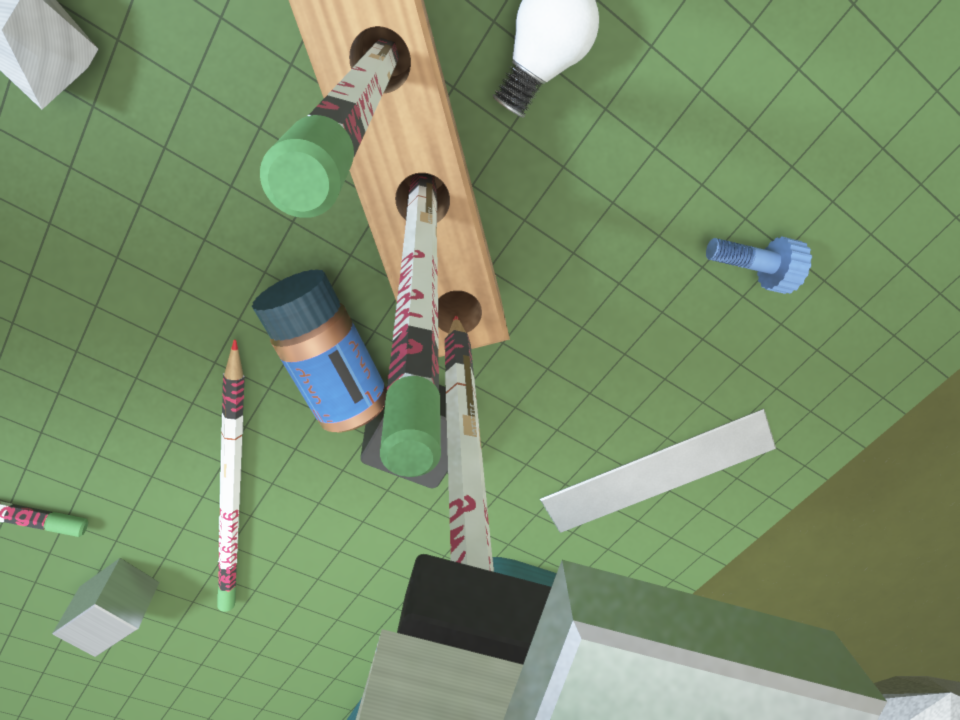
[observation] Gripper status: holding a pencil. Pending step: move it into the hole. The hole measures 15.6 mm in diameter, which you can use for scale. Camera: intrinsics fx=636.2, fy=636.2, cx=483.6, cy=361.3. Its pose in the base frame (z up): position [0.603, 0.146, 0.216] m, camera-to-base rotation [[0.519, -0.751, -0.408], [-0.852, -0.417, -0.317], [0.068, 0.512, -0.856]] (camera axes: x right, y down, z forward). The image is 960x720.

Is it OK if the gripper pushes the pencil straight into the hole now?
Yes. It's lined up and straight, so guide it straight in.

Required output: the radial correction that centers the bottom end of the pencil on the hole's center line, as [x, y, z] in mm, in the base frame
[0.9, 0.1, 0.0]

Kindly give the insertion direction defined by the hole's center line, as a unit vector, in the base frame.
[0.00, 0.00, -1.00]
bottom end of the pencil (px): x=456, y=317
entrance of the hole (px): x=457, y=313
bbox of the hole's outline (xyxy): [432, 290, 481, 334]
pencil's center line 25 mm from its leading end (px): x=458, y=357
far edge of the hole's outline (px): x=458, y=334
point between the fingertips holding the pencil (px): x=473, y=645
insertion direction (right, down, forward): [-0.07, -0.51, 0.86]
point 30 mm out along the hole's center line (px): x=460, y=361
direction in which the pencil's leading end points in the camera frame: [-0.07, -0.51, 0.85]
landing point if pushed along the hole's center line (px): x=456, y=315
